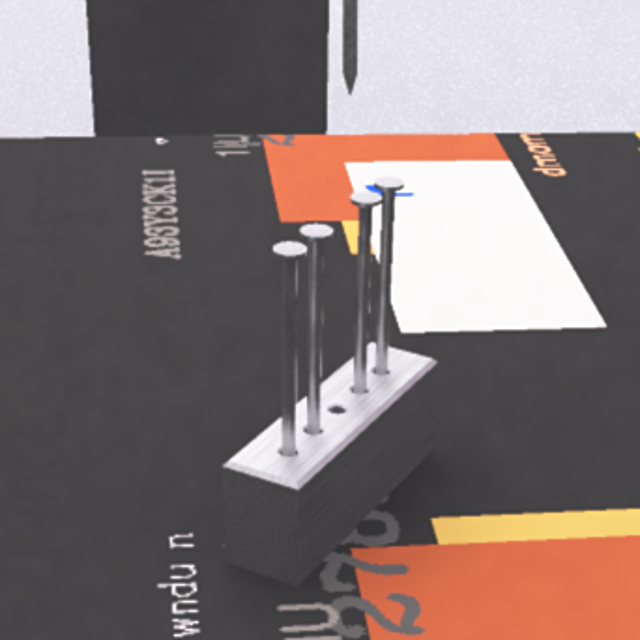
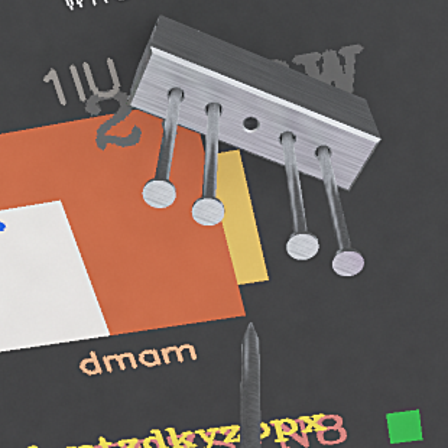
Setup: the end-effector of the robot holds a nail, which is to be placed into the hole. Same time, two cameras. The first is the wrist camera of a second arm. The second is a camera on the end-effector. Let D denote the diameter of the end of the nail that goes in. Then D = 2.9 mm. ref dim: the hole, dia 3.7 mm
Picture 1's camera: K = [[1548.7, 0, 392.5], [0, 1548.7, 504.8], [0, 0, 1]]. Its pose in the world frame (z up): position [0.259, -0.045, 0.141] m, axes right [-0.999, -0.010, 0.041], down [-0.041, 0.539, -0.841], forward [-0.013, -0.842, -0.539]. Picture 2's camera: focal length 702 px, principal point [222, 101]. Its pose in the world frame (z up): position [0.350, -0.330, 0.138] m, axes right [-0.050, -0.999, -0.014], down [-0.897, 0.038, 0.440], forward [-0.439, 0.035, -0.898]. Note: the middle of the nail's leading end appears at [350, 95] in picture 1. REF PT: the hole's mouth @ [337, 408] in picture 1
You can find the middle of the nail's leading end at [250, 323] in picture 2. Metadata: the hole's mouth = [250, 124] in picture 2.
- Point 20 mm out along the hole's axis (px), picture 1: [339, 322]
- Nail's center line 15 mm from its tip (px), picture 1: [350, 14]
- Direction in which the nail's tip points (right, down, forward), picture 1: [-0.01, 0.83, 0.56]
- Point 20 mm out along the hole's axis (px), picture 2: [252, 166]
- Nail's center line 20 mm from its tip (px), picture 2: [250, 424]
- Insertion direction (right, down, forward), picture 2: [0.01, -0.44, 0.90]
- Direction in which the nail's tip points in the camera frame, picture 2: [0.04, -0.42, 0.91]
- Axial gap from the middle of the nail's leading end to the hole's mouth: 68 mm
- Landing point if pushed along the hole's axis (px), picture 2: [244, 128]
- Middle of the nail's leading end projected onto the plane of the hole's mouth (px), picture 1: [341, 412]
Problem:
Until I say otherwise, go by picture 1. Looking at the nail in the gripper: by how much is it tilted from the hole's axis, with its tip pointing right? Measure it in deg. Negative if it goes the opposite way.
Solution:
+2
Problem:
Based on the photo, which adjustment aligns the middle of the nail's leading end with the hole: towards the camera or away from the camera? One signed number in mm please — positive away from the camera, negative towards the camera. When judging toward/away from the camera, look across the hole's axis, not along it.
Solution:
+2
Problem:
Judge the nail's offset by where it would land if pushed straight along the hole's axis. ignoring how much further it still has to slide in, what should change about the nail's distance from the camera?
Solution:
make it farther
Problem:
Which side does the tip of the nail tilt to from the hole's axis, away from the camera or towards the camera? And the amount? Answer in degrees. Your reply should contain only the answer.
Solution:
Away, 1°
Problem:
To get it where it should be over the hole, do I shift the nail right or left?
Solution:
left
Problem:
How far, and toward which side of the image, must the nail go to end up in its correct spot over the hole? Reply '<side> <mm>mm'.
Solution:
left 1mm
